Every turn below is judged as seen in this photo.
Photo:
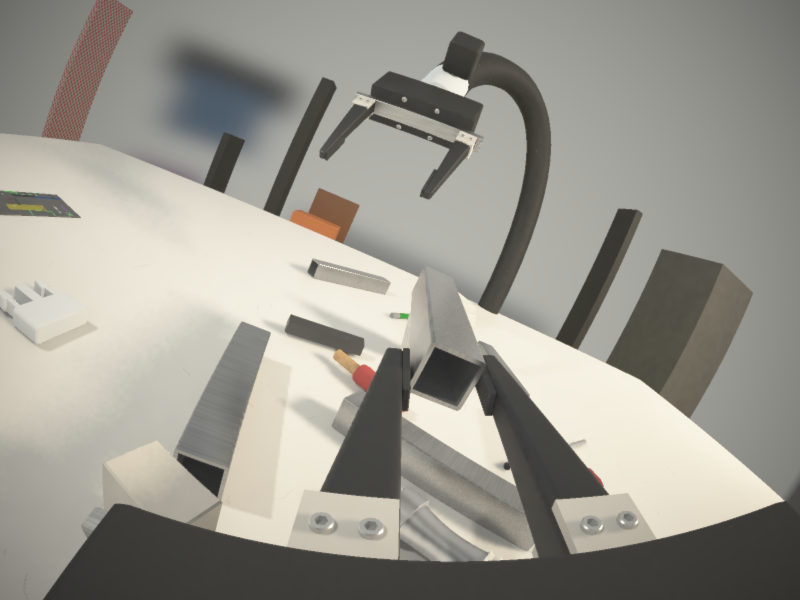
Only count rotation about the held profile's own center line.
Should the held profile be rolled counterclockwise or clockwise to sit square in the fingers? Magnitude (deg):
counterclockwise, 19°
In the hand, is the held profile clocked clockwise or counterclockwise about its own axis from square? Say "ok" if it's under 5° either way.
clockwise
